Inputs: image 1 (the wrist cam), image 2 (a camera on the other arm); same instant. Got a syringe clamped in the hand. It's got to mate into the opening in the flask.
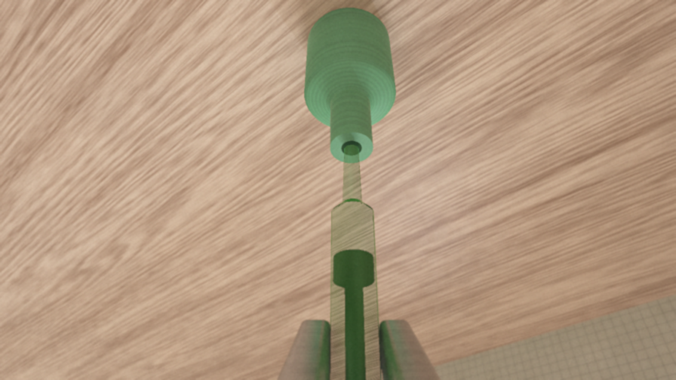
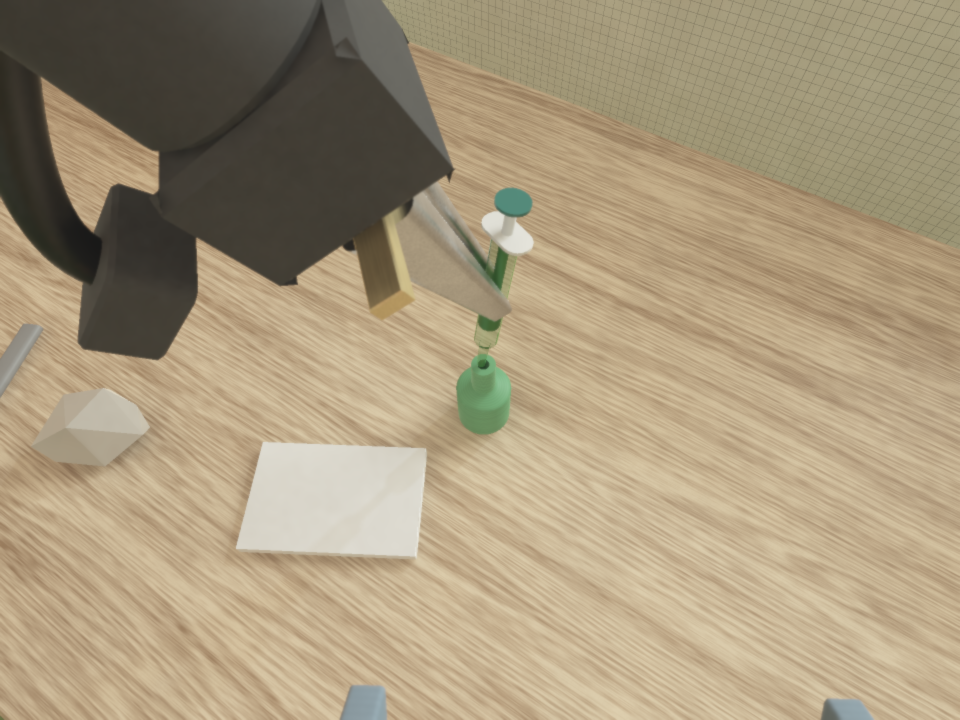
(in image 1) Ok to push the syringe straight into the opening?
No. Swing the syringe's rear end 6.9 degrees nearer to the camera, pivoting on its tip. Shift the syringe 1 mm further from the camera. Then push it straight in.
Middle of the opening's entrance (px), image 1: (351, 148)
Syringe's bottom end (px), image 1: (351, 149)
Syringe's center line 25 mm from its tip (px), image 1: (352, 224)
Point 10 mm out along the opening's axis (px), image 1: (352, 173)
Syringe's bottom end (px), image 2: (480, 363)
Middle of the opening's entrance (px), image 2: (483, 364)
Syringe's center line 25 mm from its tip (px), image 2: (486, 334)
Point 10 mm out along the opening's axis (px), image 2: (483, 354)
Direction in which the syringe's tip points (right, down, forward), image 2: [-0.11, 0.53, 0.84]
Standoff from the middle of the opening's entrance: 2 mm
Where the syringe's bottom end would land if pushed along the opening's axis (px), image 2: (480, 365)
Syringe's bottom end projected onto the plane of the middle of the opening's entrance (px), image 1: (351, 144)
